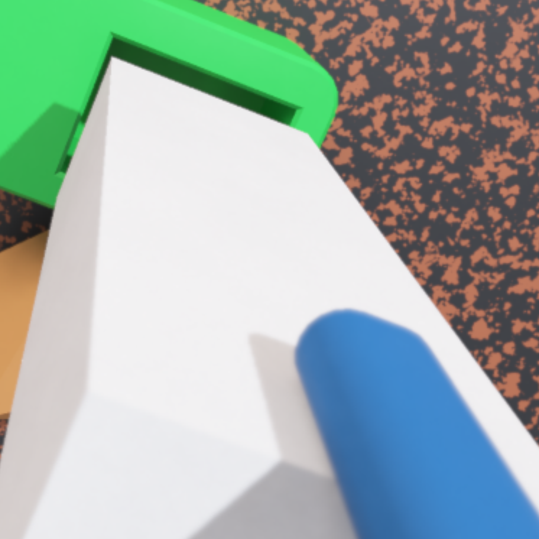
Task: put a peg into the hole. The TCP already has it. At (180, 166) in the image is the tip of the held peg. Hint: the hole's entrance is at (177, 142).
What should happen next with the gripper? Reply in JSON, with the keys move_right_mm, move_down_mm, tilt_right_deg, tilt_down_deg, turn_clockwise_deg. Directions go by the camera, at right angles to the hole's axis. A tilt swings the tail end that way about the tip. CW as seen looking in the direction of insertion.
{"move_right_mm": 0.4, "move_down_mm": 0.1, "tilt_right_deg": 0, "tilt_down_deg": 0, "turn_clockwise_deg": 0}
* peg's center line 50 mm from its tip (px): (197, 250)
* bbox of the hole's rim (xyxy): [59, 37, 297, 240]
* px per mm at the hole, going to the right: 4.6
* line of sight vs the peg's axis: 15 degrees
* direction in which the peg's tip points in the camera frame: [0.03, -0.33, 0.95]
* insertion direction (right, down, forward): [0.03, -0.32, 0.95]

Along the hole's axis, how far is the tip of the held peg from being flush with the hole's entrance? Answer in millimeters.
Hard to tell from nearly end-on: probably 1 to 25 mm. A look from the side would help.
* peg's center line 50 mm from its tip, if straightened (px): (197, 250)
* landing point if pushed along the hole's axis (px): (175, 141)
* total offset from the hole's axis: 0.4 mm
